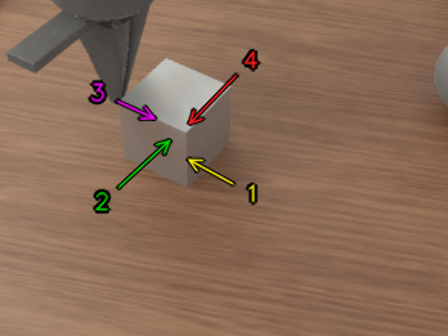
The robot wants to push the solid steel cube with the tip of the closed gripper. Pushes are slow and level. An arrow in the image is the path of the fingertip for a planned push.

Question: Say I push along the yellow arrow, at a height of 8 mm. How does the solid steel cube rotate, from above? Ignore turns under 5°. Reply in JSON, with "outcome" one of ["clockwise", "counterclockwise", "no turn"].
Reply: {"outcome": "clockwise"}
